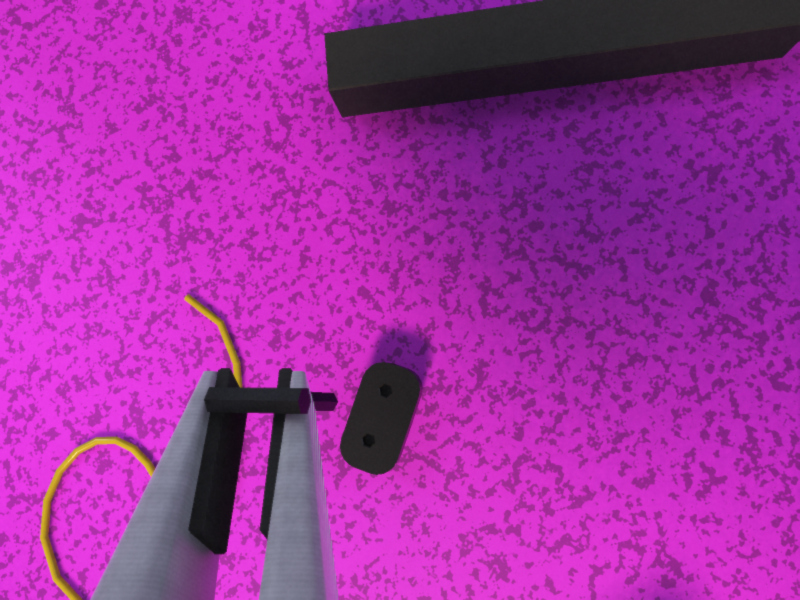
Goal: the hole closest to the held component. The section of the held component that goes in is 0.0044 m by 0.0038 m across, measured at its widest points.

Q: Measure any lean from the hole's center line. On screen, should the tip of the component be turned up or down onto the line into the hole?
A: up
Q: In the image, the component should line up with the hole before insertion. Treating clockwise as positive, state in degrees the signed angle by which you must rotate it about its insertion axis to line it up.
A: +19°
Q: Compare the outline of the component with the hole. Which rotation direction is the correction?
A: Clockwise
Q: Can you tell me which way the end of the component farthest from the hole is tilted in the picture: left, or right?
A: Left
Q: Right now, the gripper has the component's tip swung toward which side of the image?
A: Right
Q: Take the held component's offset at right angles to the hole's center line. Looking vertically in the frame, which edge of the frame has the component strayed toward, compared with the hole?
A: The top edge
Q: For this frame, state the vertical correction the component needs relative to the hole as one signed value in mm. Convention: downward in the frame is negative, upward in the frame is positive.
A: -0.7 mm
